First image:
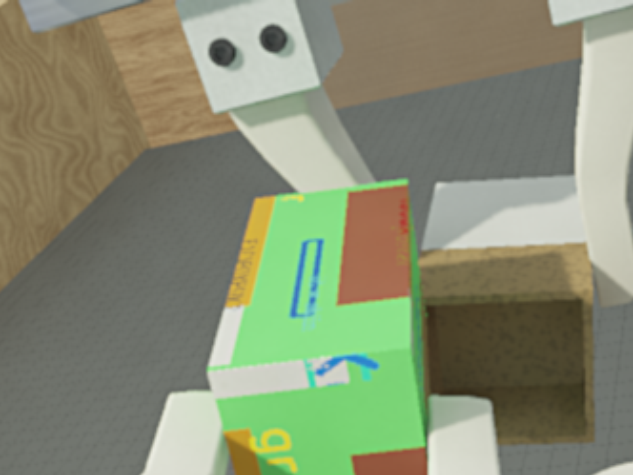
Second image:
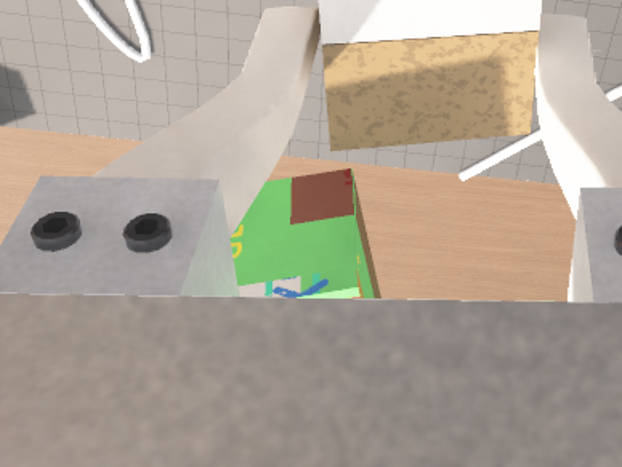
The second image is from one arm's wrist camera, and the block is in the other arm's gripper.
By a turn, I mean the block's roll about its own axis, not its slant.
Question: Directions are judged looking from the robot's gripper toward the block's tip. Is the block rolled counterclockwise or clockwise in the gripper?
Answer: counterclockwise
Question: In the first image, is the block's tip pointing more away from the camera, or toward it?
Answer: away
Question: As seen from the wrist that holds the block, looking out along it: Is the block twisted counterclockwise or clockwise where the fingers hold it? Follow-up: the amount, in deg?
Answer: counterclockwise, 9°
